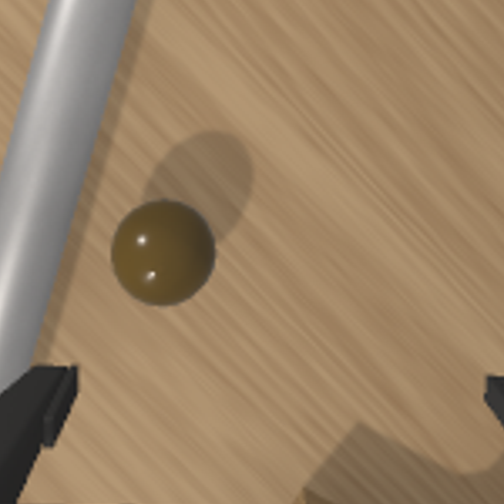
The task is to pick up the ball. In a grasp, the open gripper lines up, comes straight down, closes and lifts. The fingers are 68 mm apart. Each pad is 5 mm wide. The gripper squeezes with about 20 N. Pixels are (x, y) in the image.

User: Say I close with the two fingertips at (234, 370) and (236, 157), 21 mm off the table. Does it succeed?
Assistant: No.
